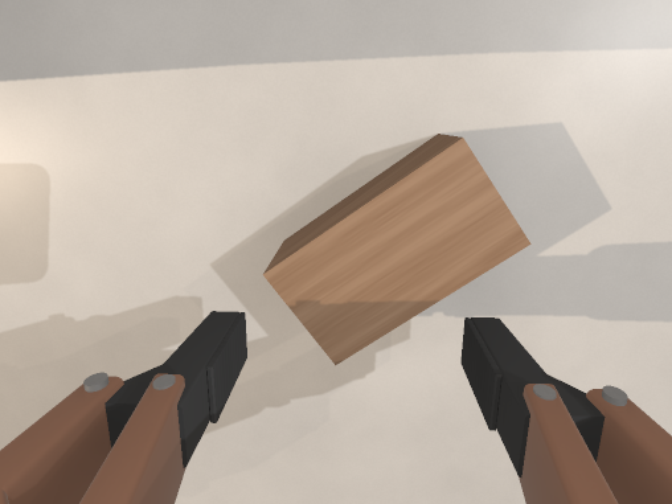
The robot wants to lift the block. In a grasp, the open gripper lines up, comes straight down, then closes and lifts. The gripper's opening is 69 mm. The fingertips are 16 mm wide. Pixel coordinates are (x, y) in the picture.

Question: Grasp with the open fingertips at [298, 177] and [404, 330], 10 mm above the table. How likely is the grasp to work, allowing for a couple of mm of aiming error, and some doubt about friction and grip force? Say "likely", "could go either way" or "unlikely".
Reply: likely
